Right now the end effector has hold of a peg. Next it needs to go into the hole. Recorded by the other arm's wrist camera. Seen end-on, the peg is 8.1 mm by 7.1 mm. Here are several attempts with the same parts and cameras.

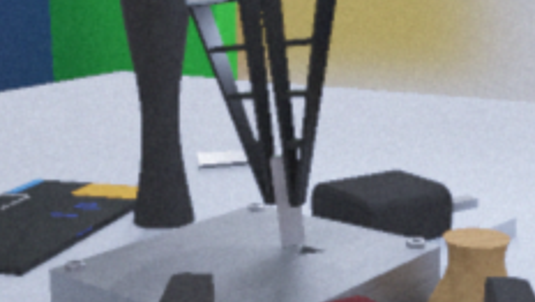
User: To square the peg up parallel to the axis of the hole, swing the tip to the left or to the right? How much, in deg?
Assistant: left, 6°

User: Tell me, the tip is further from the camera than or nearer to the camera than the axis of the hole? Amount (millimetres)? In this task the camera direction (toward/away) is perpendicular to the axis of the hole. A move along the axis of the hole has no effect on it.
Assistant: further, 4.7 mm

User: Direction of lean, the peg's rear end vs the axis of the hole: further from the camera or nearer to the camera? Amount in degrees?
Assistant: further, 4°
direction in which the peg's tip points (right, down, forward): [0.12, 0.99, 0.10]

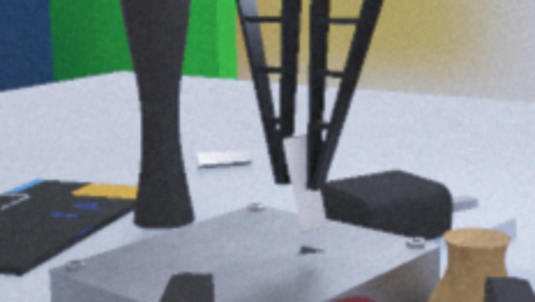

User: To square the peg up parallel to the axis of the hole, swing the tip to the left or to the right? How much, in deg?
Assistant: left, 11°

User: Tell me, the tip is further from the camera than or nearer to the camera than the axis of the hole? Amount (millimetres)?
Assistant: nearer, 6.4 mm

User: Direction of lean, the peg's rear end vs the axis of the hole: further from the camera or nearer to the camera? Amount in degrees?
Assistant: further, 9°
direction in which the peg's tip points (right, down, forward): [0.19, 0.98, 0.01]

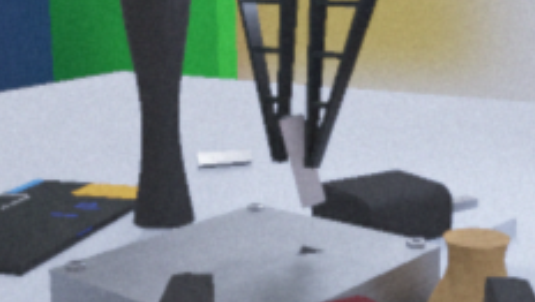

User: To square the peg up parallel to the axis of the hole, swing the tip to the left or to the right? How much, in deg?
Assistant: left, 13°

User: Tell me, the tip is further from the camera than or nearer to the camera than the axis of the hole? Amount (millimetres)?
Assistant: further, 3.8 mm

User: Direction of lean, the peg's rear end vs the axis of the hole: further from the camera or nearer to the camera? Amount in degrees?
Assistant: further, 2°
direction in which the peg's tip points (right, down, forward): [0.24, 0.96, 0.12]

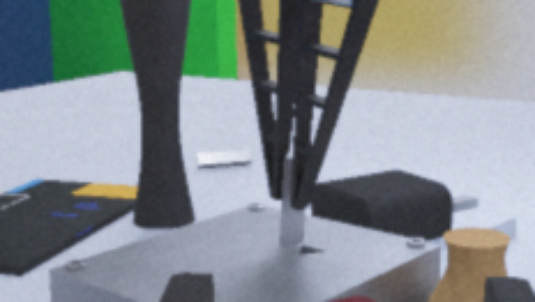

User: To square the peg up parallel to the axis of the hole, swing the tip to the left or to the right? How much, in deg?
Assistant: right, 4°

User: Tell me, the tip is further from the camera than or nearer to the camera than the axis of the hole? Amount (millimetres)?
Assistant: further, 5.1 mm

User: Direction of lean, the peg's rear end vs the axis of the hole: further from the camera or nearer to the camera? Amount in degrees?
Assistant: nearer, 4°
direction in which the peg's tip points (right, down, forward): [-0.06, 0.97, 0.23]

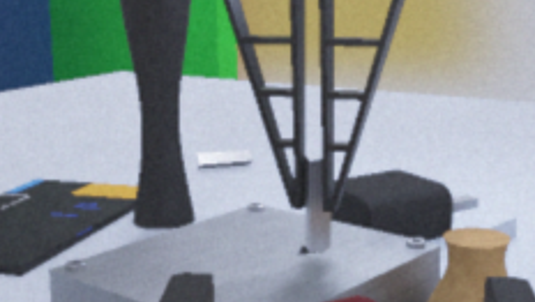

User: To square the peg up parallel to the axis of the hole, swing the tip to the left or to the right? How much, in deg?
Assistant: 0°

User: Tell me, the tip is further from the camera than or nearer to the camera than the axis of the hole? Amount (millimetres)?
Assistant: nearer, 7.6 mm

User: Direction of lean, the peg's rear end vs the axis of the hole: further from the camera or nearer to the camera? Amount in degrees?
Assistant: 0°
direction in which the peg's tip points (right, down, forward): [0.01, 0.99, 0.16]

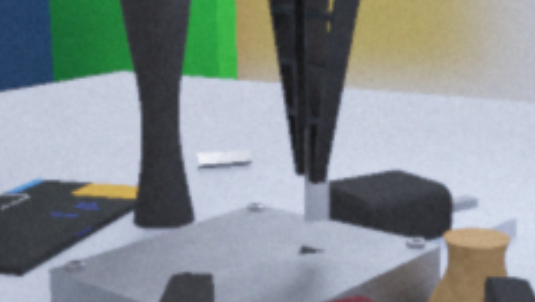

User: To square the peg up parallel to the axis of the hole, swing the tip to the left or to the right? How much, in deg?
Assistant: right, 1°

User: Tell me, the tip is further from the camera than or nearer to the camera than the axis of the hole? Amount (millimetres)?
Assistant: nearer, 1.8 mm

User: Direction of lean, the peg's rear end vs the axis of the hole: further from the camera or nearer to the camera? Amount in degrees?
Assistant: nearer, 1°
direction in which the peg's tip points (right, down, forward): [0.00, 0.98, 0.17]

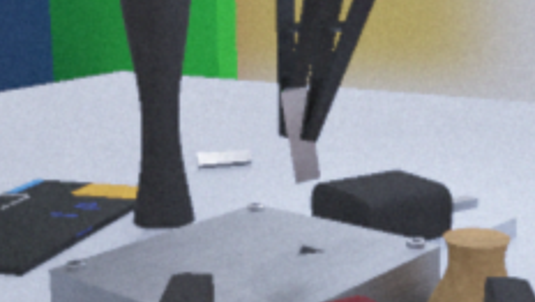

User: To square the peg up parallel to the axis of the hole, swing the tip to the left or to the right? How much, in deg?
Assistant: left, 8°

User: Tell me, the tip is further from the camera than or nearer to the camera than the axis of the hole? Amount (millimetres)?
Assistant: nearer, 1.5 mm

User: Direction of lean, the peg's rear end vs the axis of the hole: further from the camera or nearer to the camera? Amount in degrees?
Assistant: nearer, 1°
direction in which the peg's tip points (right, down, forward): [0.16, 0.97, 0.18]

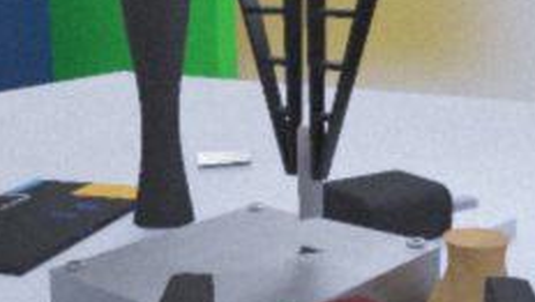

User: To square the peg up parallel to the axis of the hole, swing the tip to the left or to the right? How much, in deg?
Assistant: 0°

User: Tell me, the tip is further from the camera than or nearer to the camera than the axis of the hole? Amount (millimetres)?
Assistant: 0.0 mm

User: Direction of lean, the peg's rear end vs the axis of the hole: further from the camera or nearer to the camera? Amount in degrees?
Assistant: 0°
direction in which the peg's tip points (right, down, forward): [0.01, 0.99, 0.16]
